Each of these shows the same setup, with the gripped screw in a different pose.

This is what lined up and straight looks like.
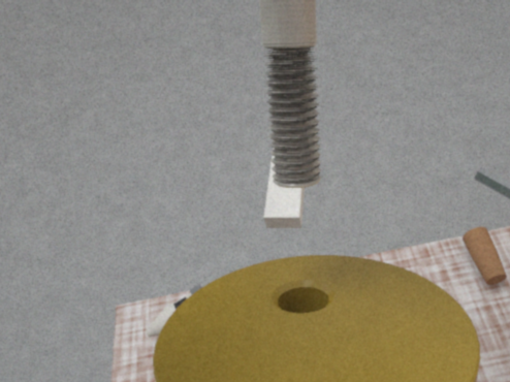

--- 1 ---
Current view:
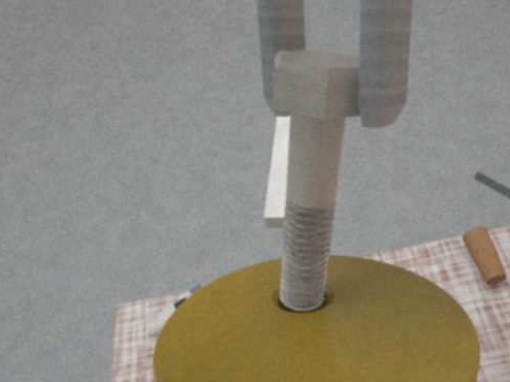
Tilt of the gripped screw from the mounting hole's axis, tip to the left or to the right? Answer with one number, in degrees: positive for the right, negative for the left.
-6
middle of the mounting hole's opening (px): (303, 295)
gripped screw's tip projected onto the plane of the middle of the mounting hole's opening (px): (301, 301)
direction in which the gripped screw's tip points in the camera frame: [-0.09, 0.84, 0.54]

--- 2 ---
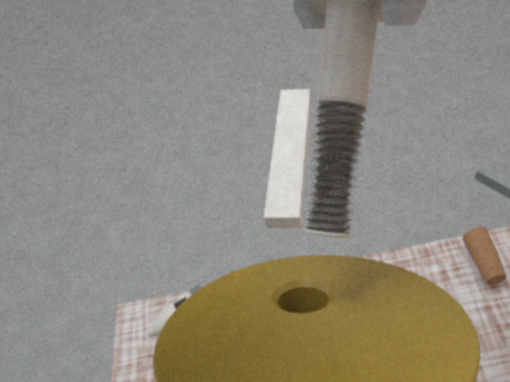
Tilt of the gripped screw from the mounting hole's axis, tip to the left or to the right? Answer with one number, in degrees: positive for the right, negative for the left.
-9
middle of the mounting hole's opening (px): (303, 295)
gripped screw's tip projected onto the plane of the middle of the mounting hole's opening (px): (328, 308)
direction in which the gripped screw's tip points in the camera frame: [-0.11, 0.98, 0.15]

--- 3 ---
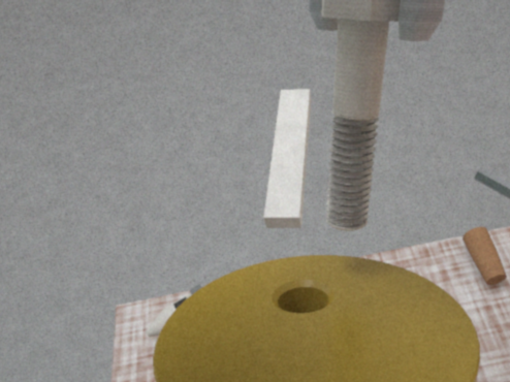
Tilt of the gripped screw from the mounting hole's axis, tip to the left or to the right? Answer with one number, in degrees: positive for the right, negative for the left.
-4
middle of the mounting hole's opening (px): (303, 295)
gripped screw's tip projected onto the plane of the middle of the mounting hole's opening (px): (346, 273)
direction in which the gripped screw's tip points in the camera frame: [-0.05, 0.87, 0.50]

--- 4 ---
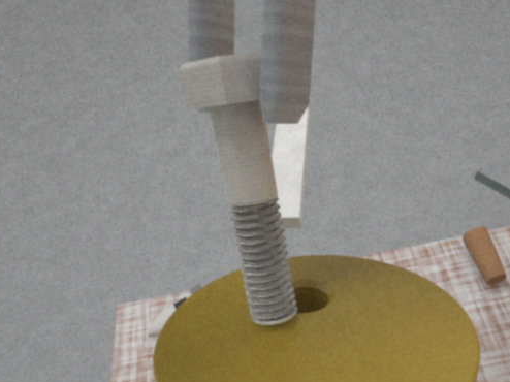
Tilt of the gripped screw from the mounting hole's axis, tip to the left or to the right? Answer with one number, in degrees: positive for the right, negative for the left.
5
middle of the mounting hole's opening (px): (303, 295)
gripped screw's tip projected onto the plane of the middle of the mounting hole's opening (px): (274, 318)
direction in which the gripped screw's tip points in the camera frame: [0.13, 0.94, 0.33]

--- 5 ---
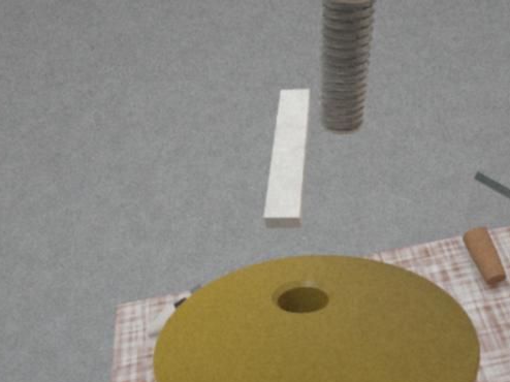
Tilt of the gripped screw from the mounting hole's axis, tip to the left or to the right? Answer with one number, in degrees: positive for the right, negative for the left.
-3
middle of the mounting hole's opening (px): (303, 295)
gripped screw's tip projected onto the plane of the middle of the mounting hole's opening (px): (341, 271)
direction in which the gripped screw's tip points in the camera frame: [-0.03, 0.72, 0.70]

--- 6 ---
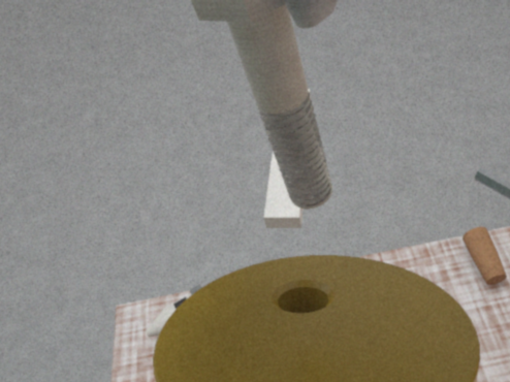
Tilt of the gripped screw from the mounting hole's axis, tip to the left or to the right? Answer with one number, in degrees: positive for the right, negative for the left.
11
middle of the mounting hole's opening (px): (303, 295)
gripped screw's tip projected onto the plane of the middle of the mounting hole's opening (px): (314, 278)
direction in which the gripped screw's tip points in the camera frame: [0.20, 0.60, 0.78]

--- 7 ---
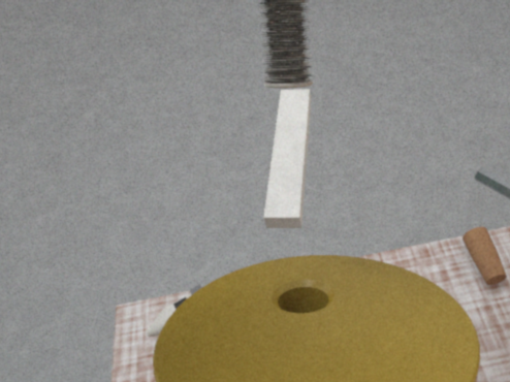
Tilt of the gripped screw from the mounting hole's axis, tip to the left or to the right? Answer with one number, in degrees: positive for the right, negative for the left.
0
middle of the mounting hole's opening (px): (303, 295)
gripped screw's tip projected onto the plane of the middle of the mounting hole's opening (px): (299, 281)
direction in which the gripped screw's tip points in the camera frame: [0.03, 0.90, 0.43]
